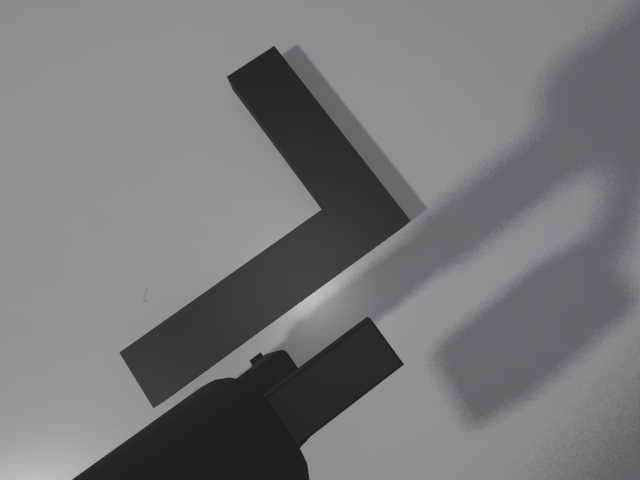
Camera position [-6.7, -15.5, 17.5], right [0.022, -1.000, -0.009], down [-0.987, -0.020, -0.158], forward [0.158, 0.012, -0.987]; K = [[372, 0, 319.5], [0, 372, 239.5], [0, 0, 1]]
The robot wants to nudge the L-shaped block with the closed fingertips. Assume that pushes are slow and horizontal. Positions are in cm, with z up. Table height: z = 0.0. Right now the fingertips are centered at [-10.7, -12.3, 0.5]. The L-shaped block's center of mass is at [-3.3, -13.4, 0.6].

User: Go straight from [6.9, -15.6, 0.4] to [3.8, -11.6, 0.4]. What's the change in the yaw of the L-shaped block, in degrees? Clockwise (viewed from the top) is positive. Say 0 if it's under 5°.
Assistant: -15
